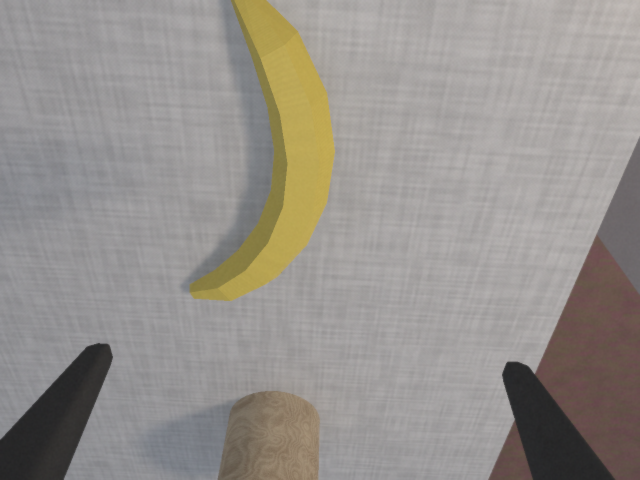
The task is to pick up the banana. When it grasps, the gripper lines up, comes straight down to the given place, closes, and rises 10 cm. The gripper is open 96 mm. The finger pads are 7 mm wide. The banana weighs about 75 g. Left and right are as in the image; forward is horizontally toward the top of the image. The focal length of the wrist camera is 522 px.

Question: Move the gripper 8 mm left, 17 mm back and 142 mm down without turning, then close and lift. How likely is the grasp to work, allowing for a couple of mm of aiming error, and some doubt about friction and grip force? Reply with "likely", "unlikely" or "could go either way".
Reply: likely

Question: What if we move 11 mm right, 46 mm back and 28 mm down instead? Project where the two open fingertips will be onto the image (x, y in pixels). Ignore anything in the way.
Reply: (203, 381) and (486, 393)

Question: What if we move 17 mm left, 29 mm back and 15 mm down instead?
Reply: (94, 379) and (414, 393)

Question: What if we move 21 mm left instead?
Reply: (25, 350) and (417, 367)
